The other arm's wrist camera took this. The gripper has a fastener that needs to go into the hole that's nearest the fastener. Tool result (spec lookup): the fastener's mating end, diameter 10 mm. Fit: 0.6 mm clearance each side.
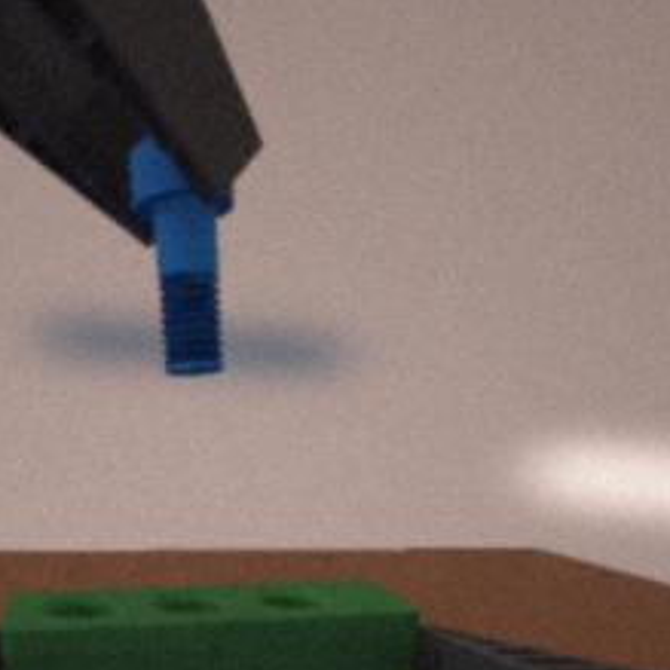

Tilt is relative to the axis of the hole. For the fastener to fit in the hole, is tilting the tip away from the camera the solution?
Yes

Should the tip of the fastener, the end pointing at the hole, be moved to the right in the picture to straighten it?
No

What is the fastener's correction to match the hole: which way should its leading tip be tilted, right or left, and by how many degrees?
Left, 5 degrees
